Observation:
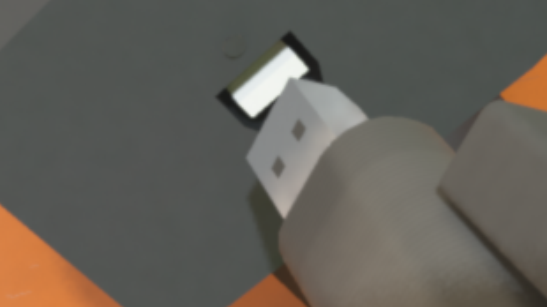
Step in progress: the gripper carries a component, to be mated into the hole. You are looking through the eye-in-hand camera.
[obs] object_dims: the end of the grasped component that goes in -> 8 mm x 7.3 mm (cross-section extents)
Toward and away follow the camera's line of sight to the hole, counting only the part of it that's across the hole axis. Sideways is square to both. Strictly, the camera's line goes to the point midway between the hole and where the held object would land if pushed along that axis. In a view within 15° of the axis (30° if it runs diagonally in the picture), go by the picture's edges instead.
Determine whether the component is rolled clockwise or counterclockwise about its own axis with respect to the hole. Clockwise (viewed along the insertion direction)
counterclockwise
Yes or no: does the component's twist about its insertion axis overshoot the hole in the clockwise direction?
No
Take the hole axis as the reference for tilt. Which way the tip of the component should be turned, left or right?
It should be turned to the left.
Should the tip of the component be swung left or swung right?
It should be swung left.
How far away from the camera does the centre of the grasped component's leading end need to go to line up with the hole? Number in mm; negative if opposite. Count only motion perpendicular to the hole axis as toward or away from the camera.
0.9
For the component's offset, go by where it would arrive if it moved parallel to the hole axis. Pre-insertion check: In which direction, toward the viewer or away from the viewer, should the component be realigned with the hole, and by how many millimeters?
Away from the viewer, 0.9 mm
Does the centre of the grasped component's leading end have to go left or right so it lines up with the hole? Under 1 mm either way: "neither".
neither
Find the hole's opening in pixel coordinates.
(276, 89)
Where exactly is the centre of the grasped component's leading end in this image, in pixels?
(303, 125)
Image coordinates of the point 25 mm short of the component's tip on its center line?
(428, 294)
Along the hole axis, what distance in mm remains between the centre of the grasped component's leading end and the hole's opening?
8.6 mm
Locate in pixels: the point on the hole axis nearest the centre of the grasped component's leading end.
(311, 130)
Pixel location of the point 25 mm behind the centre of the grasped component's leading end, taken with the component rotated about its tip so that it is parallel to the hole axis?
(440, 282)
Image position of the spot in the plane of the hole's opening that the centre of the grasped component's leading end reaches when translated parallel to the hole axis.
(269, 85)
